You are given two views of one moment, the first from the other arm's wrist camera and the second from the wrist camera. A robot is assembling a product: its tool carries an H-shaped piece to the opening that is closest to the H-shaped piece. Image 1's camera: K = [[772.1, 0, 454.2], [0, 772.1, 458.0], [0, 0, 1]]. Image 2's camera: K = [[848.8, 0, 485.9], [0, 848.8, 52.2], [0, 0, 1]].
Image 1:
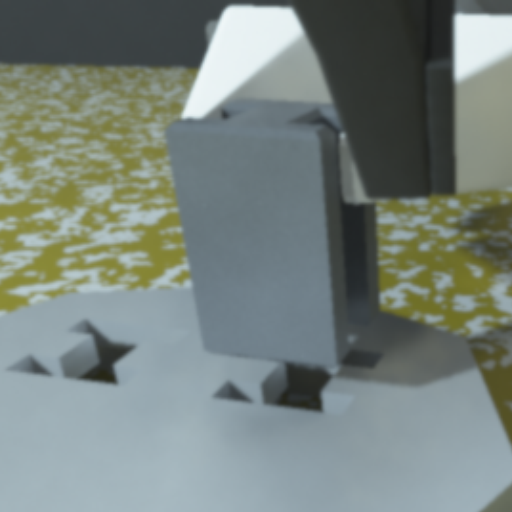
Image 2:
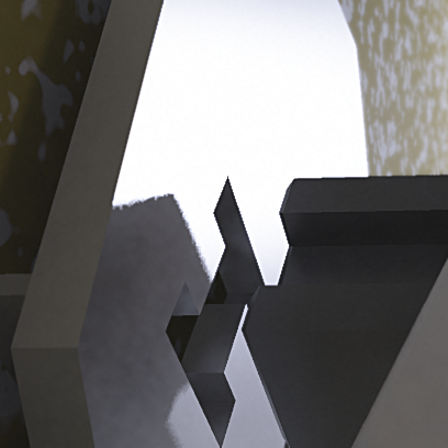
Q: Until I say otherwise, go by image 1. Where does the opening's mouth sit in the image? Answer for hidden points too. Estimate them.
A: (302, 374)
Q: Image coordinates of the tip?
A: (297, 334)
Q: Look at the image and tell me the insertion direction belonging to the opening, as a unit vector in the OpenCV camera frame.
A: [-0.01, 0.83, 0.56]
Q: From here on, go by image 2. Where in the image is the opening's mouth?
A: (224, 309)
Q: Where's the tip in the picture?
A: (284, 309)
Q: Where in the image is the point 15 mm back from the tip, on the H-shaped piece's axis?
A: (380, 308)
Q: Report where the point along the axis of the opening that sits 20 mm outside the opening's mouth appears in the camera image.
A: (352, 307)
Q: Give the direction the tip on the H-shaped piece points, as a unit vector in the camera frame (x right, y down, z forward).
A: [-1.00, 0.03, 0.07]
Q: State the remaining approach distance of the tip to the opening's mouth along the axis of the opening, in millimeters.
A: 9.4 mm
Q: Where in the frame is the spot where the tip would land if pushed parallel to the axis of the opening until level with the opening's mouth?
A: (224, 310)
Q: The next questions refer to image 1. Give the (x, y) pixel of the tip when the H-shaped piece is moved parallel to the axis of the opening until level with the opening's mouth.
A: (301, 373)
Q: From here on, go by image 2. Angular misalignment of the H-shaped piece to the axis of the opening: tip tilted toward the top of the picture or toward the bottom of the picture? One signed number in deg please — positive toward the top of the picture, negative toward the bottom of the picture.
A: 0
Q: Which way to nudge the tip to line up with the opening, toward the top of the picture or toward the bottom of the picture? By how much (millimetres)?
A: 0.2 mm up
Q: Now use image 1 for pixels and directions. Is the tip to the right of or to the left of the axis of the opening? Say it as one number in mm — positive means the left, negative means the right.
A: 0.1
